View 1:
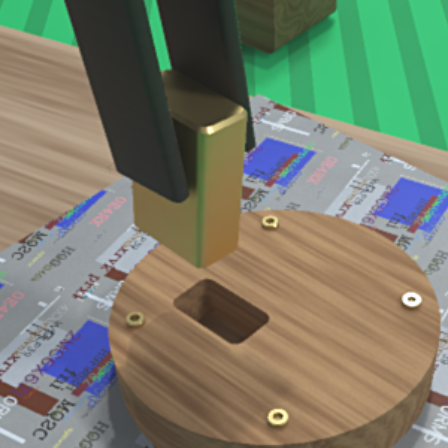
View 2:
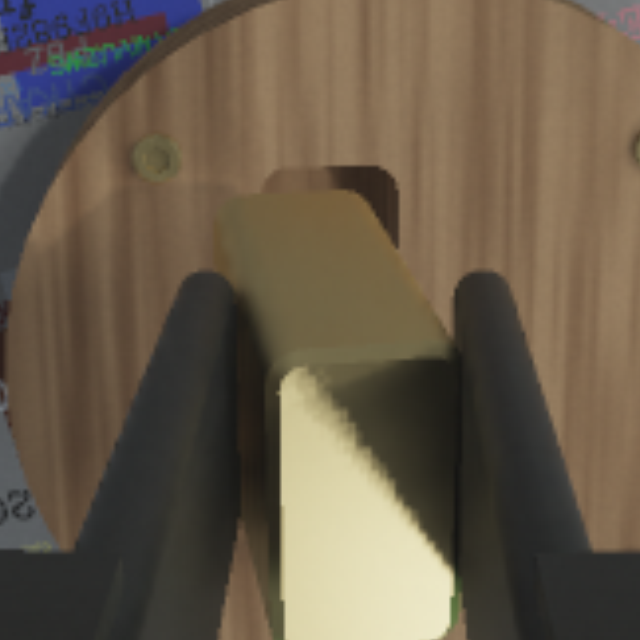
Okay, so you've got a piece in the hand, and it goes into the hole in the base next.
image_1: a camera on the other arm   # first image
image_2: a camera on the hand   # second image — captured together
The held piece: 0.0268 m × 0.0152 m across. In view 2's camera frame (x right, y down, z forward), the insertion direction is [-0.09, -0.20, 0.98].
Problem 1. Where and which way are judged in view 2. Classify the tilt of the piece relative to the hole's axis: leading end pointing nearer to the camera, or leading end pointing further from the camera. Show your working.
If it were straight, the piece would be seen about 19° from end-on
It's seen about 24° from end-on
Its tail end leans 24 - 19 = 5° further from the camera, so its leading end points nearer to the camera
Answer: nearer
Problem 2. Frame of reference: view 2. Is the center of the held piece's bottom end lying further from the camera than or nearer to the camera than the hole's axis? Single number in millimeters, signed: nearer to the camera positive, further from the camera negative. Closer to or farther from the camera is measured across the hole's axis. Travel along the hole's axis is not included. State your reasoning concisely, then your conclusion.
View 2: leading end at (292, 321), hole at (330, 282)
View 1: leading end at (185, 236), hole at (220, 310)
Let g be the gap along the axis, d the offset away from view 2's camera, and s the offset to the right in view 2
s ≈ -4.5 mm
In view 2 it looks 3.0 mm out along the axis: 0.31 g + 0.95 d + 0.04 s = 3.0
In view 1 it looks 19.9 mm out along the axis: 0.72 g - 0.46 d + 0.52 s = 19.9
Solving: g = 27.3 mm, d = -5.6 mm
Answer: 5.6
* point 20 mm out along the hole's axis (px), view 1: (214, 256)
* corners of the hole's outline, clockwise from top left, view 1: (168, 303), (206, 275), (273, 317), (236, 347)
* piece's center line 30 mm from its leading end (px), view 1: (186, 132)
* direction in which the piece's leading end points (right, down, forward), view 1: [-0.08, 0.67, 0.74]
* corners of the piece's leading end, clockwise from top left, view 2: (221, 202), (360, 195), (359, 431), (228, 440)
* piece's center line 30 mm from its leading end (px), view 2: (347, 458)
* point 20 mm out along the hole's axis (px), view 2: (341, 341)
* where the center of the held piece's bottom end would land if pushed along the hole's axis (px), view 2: (284, 242)
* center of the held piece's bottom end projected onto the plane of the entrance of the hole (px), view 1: (196, 312)
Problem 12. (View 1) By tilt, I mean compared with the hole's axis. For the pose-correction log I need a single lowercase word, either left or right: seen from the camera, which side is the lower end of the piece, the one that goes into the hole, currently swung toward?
left
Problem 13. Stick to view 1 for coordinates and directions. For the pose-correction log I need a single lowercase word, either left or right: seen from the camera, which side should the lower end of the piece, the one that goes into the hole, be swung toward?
right
